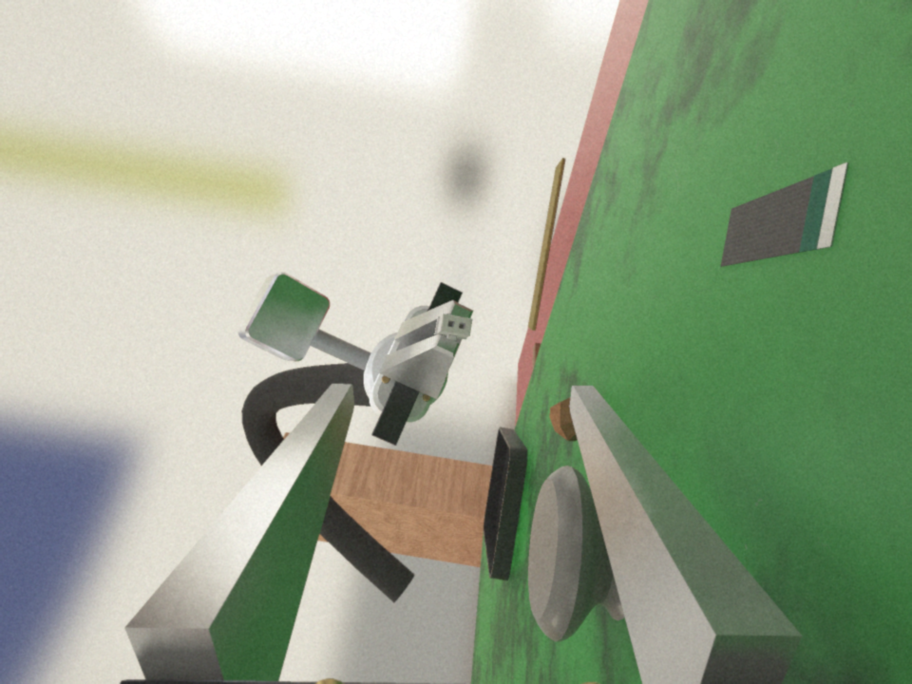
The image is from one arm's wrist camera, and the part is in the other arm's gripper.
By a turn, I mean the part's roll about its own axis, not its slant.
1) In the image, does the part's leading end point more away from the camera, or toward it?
Toward

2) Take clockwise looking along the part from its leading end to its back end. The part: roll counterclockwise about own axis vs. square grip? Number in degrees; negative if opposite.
14.8
